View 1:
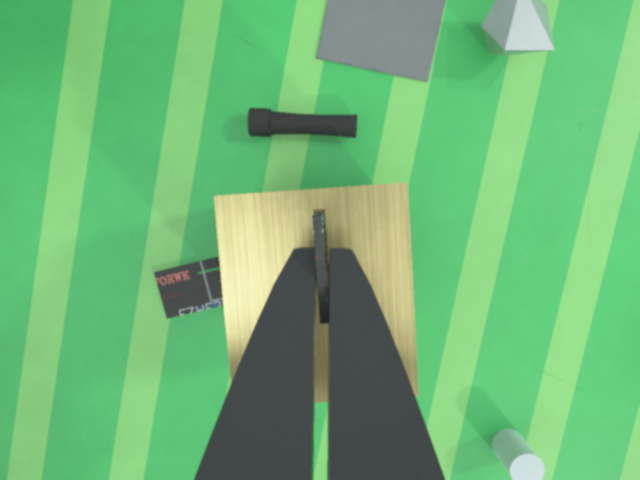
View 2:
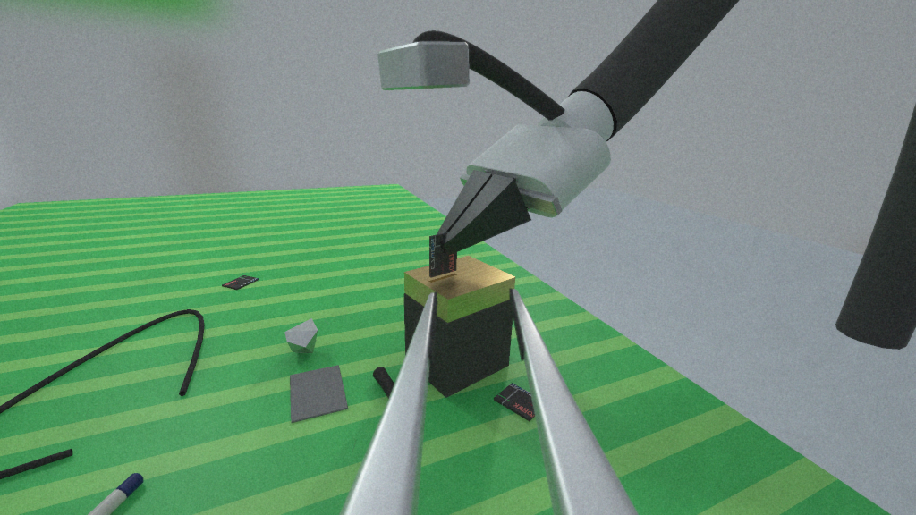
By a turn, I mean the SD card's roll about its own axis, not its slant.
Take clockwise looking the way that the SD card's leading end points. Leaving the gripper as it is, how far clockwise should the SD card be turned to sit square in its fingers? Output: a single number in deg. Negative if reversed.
5
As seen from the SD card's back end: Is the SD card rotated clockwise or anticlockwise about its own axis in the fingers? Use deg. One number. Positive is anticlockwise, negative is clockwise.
5
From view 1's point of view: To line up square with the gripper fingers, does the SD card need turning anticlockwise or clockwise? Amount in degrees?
Clockwise, 5°
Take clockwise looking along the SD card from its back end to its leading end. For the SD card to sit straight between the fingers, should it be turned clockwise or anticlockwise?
Clockwise
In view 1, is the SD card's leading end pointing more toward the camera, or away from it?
Away
